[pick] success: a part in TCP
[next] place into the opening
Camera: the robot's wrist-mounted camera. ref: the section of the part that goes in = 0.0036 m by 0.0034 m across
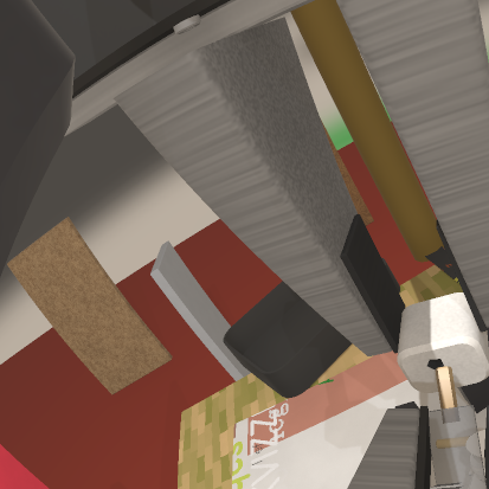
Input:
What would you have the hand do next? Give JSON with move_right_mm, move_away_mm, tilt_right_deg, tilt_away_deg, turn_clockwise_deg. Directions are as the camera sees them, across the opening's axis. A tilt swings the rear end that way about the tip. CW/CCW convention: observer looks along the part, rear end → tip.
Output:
{"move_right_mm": -1.6, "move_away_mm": 0.7, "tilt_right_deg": -9, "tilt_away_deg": -36, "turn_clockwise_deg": 5}
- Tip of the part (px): [443, 367]
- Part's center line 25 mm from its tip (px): [460, 481]
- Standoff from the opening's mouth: 1.6 mm
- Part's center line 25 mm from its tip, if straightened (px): [442, 466]
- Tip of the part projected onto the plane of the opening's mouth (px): [443, 362]
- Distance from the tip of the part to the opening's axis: 1.8 mm
